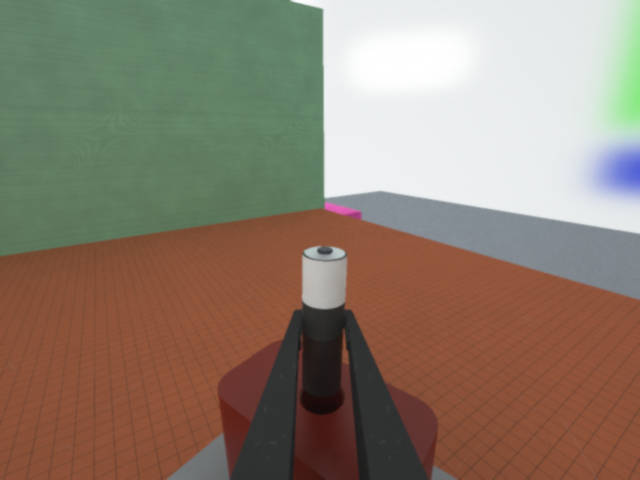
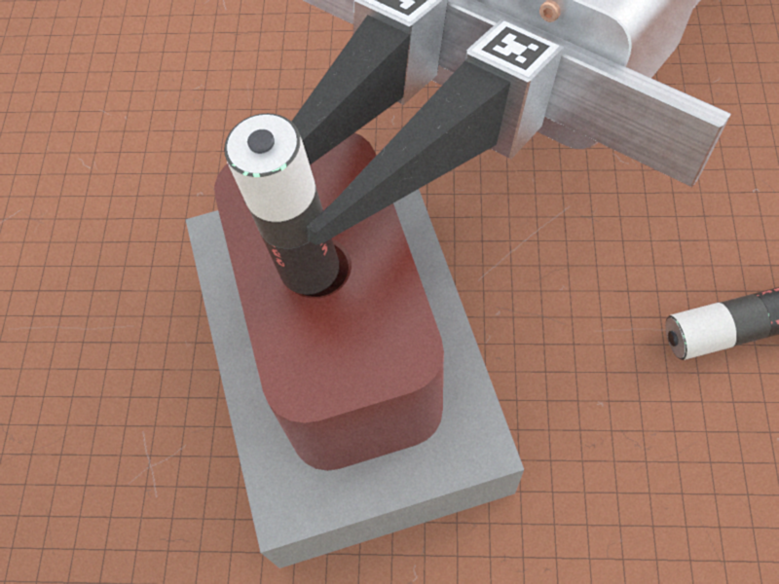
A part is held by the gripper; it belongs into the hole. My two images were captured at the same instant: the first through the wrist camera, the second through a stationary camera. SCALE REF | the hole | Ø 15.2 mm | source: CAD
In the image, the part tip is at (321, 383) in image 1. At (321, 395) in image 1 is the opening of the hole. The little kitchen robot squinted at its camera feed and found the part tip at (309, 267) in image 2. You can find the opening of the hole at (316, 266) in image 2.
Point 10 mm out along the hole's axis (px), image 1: (321, 372)
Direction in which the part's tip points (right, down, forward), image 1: [-0.02, 0.96, 0.28]
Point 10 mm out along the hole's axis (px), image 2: (311, 247)
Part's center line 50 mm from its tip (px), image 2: (261, 143)
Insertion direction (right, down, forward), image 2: [0.05, 0.43, 0.90]
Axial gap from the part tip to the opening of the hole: 3.4 mm
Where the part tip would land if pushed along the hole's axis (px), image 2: (311, 274)
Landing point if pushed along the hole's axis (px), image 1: (321, 390)
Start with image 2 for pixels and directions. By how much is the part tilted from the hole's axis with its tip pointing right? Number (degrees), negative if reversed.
2.1
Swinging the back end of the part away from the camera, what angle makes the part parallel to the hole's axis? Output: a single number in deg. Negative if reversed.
-0.7
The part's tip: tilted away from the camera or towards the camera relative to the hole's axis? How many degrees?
Towards, 0.7 deg
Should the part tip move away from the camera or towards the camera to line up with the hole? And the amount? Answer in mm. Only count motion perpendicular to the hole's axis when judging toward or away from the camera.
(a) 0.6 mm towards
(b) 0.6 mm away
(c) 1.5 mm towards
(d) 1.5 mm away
d
